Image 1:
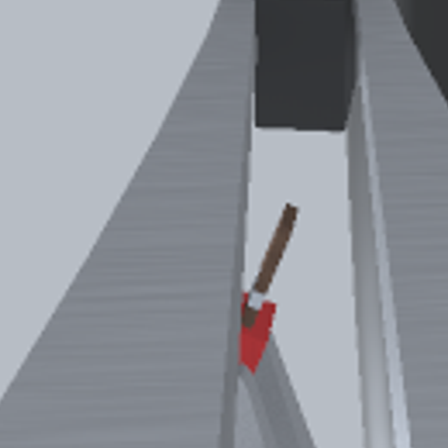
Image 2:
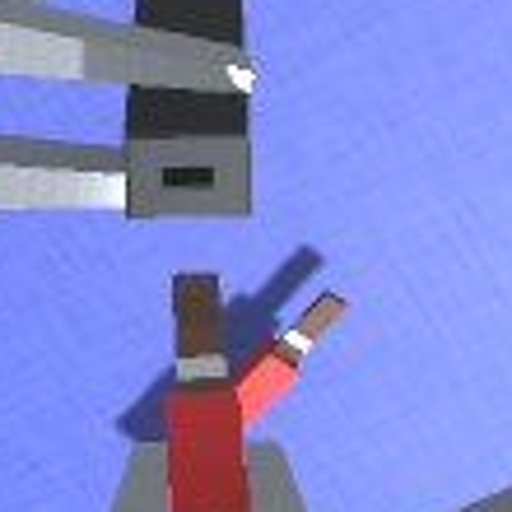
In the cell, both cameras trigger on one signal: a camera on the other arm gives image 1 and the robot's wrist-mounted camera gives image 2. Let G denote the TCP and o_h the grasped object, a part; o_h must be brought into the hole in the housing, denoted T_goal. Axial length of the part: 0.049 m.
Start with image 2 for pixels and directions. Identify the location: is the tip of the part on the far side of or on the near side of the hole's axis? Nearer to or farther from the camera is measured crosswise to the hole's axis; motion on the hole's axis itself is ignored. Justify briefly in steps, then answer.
Image 2: leading end at [195, 277], hole at [187, 177]
Image 1: leading end at [289, 216], hole at [308, 103]
Let g be the gap along the axis, d the offset away from image 2's camera, and s the offset to the right in image 2
s ≈ 0.8 mm
In image 2 it looks 9.0 mm out along the axis: 0.5 g + 0.87 d = 9.0
In image 1 it looks 12.0 mm out along the axis: 0.88 g - 0.06 d - 0.46 s = 12.0
Solving: g = 14.2 mm, d = 2.2 mm
Answer: far side
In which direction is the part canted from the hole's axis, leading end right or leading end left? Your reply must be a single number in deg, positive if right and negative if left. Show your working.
Leading end at [195, 277]
20 mm back along its center line: [206, 476]
If it were straight, that would be at [194, 416]
The difference has a component of 12.8 px right
At about 12.36 px/mm, that's 12.8 / 12.36 = 1.0 mm
Its back end leans asin(1.0 / 20) = 3° that way, so its leading end points left
Answer: -3
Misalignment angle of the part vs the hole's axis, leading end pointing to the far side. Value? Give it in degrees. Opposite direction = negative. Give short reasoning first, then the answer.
If it were straight, the part would be seen about 33° from end-on
It's seen about 54° from end-on
Its back end leans 54 - 33 = 21° to the far side, so its leading end points to the near side
Answer: -21
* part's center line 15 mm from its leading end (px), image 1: [245, 322]
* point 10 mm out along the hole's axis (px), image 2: [187, 231]
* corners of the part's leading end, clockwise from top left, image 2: [171, 273], [218, 271], [218, 280], [171, 282]
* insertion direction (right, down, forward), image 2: [-0.02, -0.43, 0.90]
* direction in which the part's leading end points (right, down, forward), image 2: [-0.06, -0.72, 0.69]
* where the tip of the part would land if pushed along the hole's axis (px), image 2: [195, 197]
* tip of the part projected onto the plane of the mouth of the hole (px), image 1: [288, 99]
